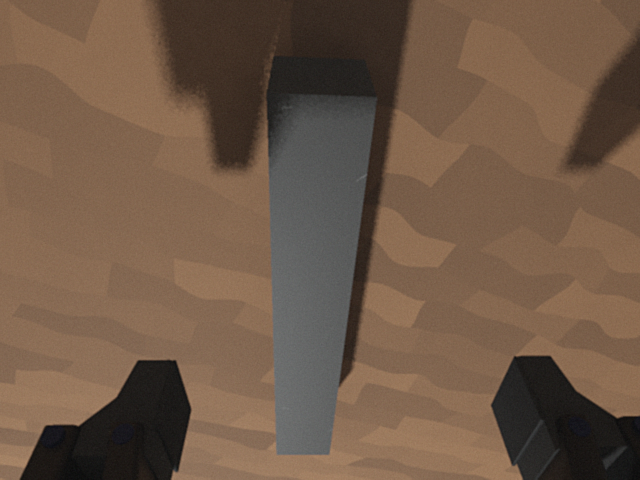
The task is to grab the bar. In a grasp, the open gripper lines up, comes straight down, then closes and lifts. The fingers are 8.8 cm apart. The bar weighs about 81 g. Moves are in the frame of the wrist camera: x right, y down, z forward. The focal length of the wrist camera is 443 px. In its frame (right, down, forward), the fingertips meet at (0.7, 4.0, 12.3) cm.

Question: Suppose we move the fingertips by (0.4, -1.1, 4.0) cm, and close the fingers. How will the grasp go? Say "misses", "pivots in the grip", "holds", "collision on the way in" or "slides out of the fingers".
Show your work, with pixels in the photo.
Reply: Open fingertips: (230, 320) and (469, 318)
Their height above the table: 0.7 cm
Way in: clear.
The fingers overlap it by 1.8 cm from their tips.
Width at the pads: 2.3 cm
Once gripped, the pads press on it head-on.
Weight: about 81 g
Center of mass: (309, 309), 1.2 cm horizontally from the middle of where it's gripped
The pads can hold that.
Answer: holds

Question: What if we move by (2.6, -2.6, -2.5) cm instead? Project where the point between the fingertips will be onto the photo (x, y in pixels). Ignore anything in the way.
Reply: (466, 302)

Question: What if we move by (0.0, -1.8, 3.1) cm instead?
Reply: (339, 304)

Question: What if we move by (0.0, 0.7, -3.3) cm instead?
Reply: (353, 469)

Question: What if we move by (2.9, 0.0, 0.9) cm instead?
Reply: (440, 375)

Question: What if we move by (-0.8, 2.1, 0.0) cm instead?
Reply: (316, 461)

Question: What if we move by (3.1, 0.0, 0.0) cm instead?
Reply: (455, 383)
